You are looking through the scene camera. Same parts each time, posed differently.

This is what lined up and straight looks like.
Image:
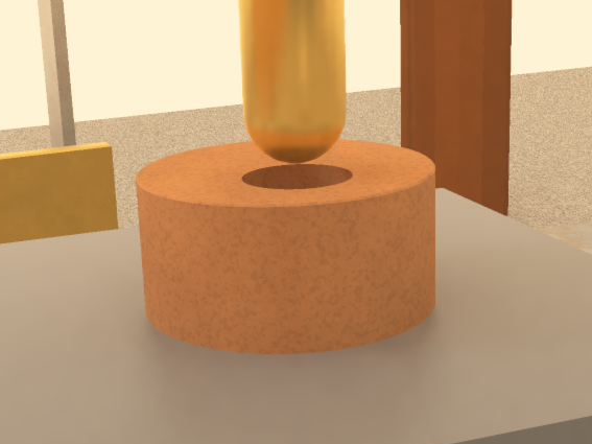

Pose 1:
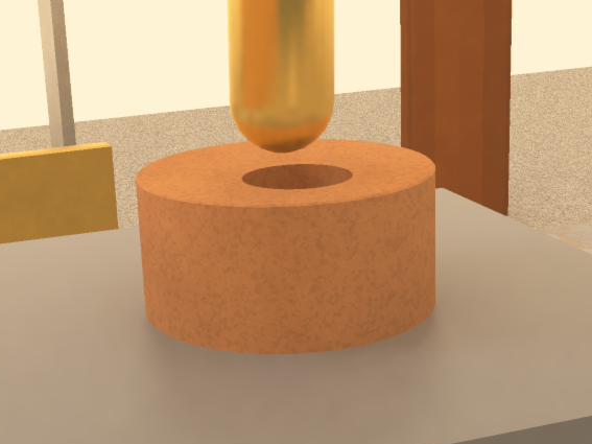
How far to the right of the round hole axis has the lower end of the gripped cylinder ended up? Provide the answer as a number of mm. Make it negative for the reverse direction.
-3.1
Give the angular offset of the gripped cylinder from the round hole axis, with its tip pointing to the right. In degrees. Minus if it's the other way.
-1
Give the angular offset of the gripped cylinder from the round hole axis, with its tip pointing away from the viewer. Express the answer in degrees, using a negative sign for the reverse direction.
-2
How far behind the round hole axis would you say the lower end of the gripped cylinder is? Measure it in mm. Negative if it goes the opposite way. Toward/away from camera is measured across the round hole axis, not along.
-4.7
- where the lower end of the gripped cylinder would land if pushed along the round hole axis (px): (283, 181)

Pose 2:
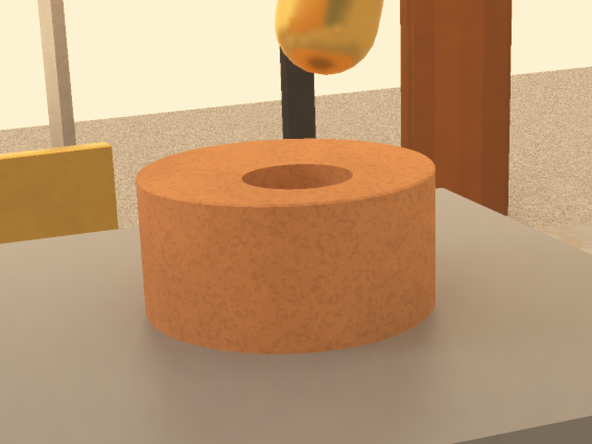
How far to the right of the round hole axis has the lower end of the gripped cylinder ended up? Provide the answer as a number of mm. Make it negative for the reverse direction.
+5.0
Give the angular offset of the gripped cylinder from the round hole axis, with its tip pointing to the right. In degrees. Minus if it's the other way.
-13
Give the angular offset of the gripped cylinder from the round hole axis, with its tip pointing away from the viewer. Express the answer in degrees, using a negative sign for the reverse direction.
-6
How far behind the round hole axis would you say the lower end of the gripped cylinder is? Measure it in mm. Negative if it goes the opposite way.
+1.3
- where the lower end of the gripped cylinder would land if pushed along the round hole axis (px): (319, 174)

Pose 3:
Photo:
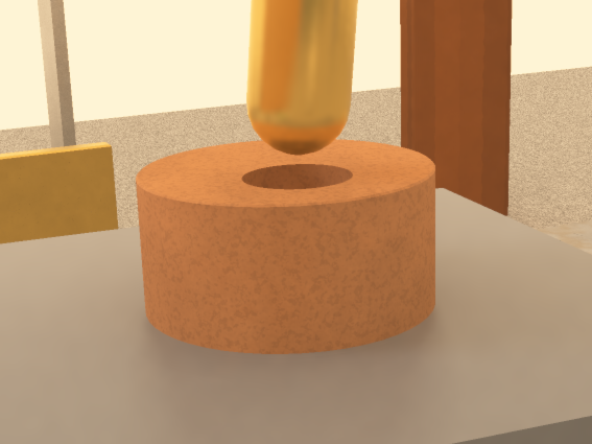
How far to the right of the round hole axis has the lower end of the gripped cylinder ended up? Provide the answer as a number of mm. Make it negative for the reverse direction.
-0.2
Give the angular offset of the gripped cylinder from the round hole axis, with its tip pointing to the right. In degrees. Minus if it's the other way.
-5
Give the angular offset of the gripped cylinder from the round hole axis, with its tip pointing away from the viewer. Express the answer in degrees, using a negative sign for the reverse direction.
-1
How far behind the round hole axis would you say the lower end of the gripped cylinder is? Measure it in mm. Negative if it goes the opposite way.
-2.2
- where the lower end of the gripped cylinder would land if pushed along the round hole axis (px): (296, 178)

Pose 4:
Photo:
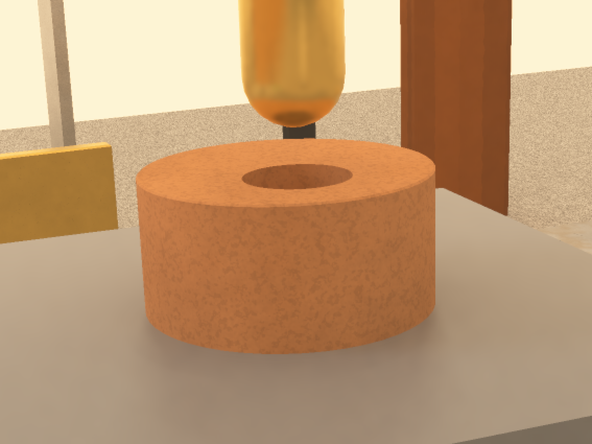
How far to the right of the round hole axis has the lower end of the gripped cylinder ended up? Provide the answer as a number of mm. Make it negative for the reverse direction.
-0.1
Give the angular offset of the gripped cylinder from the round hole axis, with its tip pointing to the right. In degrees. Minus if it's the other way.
0
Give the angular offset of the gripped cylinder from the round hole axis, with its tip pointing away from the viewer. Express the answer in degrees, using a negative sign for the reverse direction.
0
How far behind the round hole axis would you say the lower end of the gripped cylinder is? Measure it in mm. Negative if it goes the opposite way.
+0.5
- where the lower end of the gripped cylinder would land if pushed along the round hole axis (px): (296, 175)

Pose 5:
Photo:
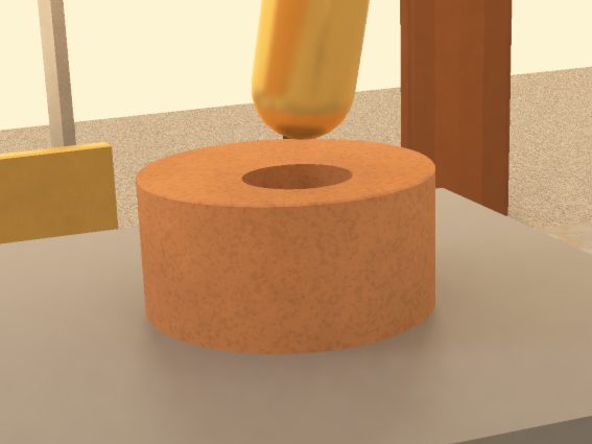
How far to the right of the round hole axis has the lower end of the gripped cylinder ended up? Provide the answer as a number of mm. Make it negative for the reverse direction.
0.0
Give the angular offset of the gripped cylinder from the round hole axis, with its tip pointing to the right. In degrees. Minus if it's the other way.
-10
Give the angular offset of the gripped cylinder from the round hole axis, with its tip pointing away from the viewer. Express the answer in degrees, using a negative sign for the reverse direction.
+3
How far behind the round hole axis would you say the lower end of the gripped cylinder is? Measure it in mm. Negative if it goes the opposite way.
-1.9
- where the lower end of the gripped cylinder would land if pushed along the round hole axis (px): (297, 178)

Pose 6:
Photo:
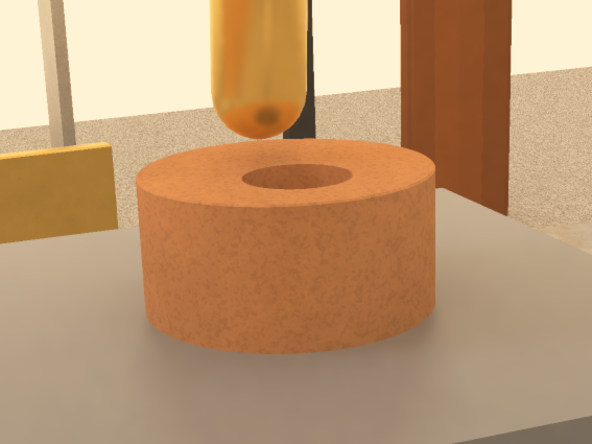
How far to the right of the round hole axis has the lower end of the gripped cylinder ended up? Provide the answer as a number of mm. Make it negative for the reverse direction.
-8.6
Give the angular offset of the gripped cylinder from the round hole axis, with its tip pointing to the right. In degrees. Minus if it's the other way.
-2
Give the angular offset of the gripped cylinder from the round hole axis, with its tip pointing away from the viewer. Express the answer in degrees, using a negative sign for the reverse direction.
+1
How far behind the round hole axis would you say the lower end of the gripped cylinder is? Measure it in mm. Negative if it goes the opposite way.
+21.6
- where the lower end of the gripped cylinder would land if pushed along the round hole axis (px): (259, 157)

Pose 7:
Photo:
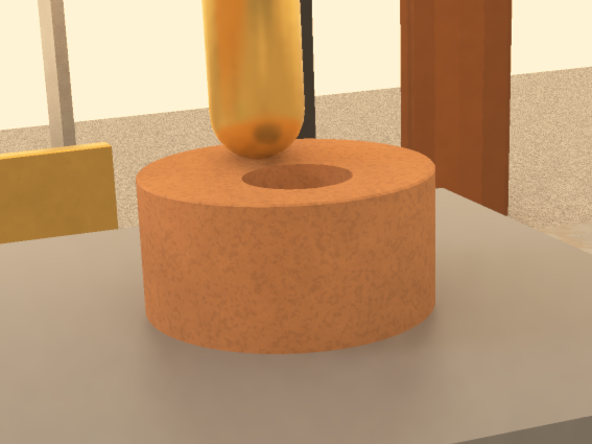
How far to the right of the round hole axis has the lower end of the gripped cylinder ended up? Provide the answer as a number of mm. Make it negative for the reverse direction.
-8.7
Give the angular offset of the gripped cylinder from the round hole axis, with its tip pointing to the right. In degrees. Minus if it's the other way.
+1
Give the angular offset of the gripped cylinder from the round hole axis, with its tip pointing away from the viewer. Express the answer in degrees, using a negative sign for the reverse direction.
0
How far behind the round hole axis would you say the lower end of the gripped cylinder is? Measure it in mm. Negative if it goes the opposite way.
+21.3
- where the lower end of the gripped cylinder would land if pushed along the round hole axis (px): (259, 158)
